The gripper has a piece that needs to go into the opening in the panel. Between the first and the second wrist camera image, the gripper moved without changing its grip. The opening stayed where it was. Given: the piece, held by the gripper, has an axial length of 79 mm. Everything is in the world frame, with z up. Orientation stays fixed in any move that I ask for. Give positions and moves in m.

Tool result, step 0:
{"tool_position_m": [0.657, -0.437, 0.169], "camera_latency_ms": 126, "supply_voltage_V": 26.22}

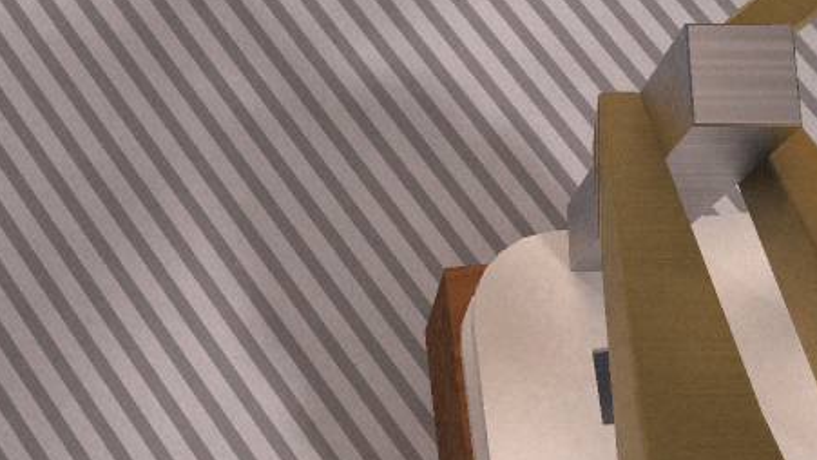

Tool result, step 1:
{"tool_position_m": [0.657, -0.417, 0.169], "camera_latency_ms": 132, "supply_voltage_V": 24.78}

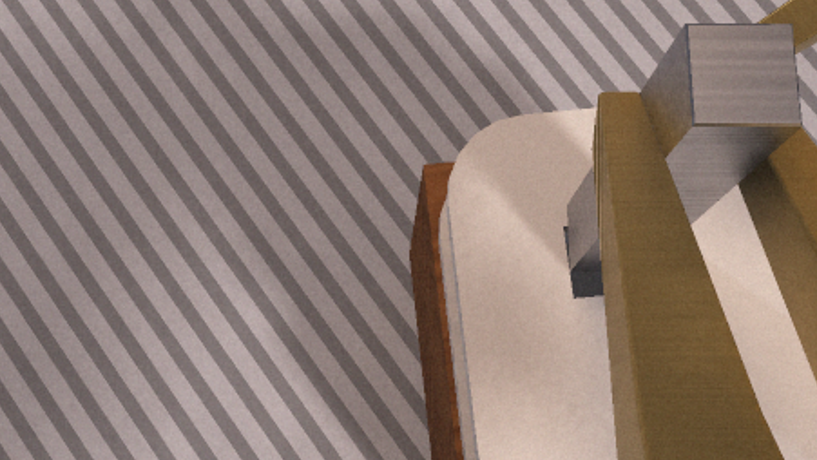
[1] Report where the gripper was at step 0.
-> [0.657, -0.437, 0.169]
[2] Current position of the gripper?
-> [0.657, -0.417, 0.169]
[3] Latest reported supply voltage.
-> 24.78 V
